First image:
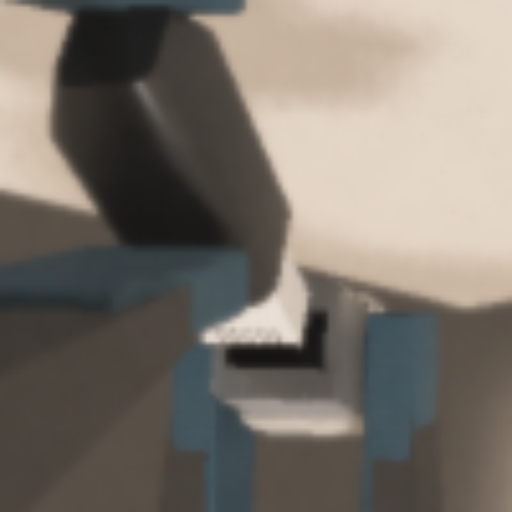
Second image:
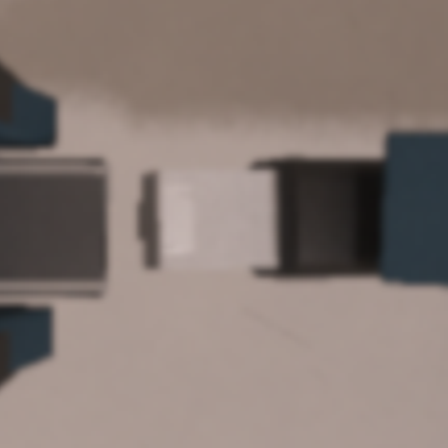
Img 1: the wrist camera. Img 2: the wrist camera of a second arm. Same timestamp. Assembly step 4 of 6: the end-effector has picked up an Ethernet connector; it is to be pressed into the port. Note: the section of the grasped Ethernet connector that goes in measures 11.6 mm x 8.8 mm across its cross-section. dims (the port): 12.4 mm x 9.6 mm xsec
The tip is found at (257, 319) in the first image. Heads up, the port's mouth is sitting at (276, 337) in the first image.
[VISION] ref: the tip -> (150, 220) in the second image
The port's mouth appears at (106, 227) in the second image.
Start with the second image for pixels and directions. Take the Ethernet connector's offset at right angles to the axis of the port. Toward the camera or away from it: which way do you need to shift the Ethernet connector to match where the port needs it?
Toward

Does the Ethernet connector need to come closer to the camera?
Yes.

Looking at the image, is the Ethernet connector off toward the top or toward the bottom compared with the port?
It's off toward the top of the image.

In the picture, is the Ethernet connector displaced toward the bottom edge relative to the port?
No

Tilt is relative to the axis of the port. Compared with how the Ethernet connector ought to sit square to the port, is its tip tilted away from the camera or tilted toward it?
Toward it
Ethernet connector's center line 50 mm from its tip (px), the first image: (112, 44)
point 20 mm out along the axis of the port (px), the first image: (227, 305)
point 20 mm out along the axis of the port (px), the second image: (277, 229)
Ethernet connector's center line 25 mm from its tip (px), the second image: (339, 217)
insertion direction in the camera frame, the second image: [-1.00, -0.01, -0.01]
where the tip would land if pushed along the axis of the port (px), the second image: (106, 219)
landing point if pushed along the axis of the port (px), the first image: (269, 327)

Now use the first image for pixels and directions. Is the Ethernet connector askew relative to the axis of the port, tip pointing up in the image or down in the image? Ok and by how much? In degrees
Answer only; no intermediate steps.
down, 19°
